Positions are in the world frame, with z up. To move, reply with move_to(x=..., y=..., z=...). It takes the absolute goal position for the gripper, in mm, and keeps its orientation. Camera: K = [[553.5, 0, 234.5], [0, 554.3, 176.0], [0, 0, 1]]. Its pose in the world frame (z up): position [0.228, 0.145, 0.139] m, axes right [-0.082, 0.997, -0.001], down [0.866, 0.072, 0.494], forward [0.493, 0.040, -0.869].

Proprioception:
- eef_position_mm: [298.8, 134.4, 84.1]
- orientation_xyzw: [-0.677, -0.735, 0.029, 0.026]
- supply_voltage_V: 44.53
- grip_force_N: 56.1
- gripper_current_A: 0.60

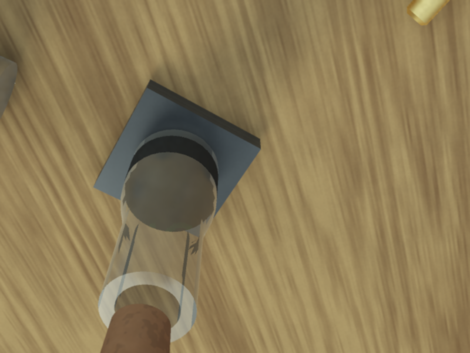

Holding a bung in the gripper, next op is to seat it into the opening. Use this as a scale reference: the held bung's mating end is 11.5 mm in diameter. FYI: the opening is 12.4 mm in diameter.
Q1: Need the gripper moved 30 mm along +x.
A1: move_to(x=328.8, y=134.4, z=84.1)
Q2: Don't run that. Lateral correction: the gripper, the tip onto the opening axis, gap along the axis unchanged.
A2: move_to(x=302.6, y=134.5, z=84.1)
